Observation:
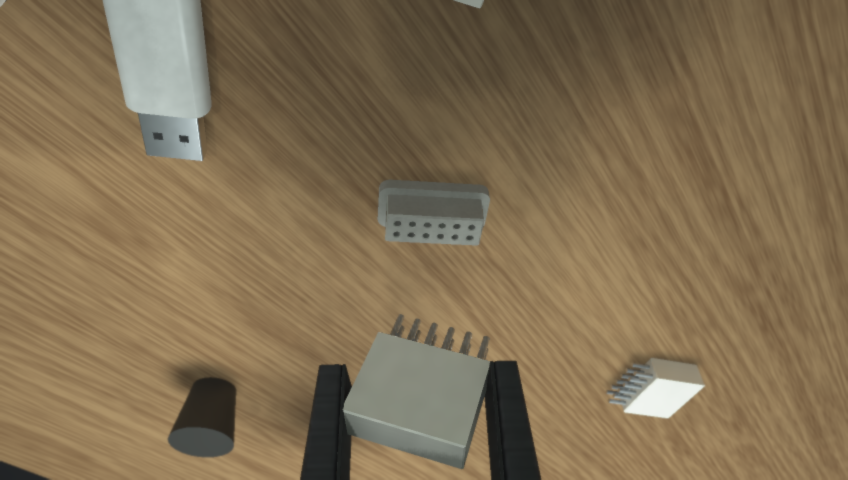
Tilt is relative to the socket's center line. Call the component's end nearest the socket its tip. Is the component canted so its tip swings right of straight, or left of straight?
Right
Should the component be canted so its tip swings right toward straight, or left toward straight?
Left
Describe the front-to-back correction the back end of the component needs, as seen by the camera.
Leaning away from the camera
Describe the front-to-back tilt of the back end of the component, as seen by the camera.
Leaning toward the camera
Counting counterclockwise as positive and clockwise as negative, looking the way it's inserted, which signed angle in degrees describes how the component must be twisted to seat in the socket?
-6°
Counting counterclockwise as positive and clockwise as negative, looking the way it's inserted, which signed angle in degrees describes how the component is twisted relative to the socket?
6°
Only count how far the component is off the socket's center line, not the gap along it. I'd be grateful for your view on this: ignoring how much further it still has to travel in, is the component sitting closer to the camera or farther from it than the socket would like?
closer
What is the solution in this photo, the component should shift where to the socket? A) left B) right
A
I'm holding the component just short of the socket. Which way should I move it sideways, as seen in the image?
Left.
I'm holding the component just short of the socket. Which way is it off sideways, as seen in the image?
Right.
